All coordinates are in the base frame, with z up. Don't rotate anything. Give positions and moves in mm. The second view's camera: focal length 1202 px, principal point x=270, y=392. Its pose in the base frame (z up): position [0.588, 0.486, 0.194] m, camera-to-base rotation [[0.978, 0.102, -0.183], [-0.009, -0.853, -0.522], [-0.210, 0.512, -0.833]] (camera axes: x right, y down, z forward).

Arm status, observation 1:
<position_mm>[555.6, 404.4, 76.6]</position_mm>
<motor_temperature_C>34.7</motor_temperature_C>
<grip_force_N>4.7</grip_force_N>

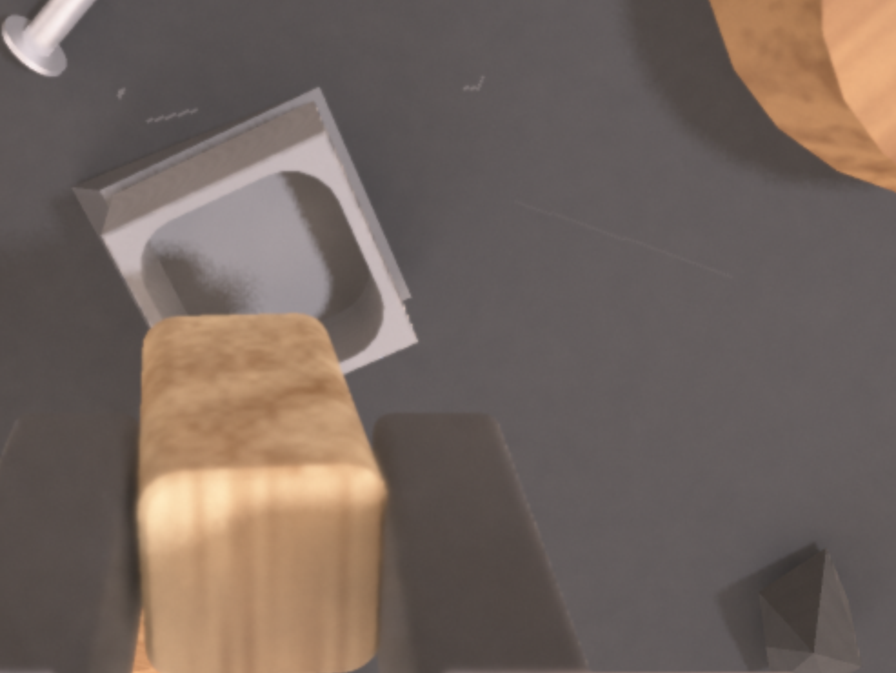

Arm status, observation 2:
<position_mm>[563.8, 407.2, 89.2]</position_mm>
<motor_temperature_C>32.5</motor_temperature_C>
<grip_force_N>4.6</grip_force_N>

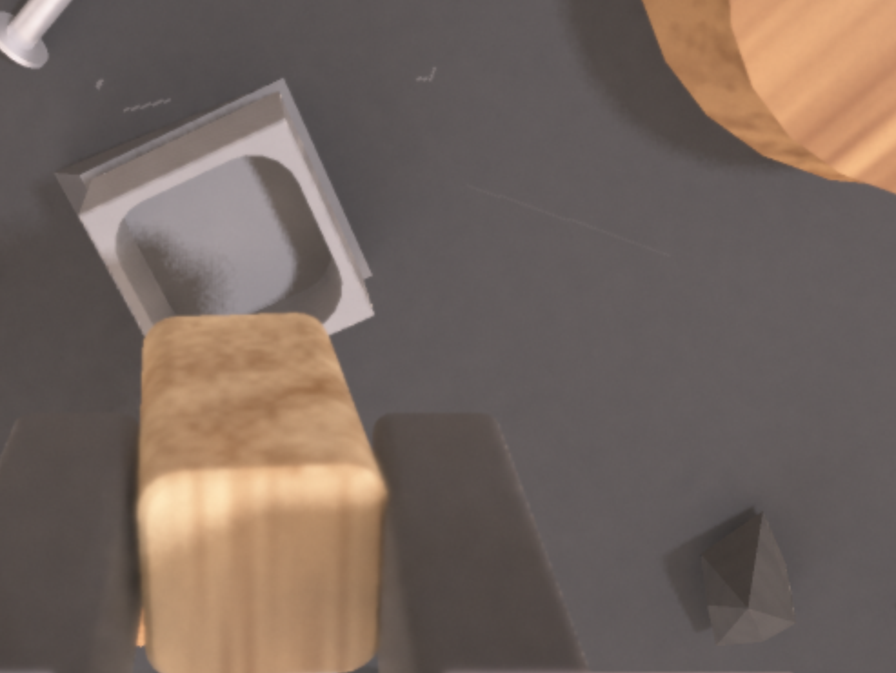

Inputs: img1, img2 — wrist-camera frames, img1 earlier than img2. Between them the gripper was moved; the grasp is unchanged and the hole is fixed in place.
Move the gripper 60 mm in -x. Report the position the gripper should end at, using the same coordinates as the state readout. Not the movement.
[503.8, 407.2, 89.2]
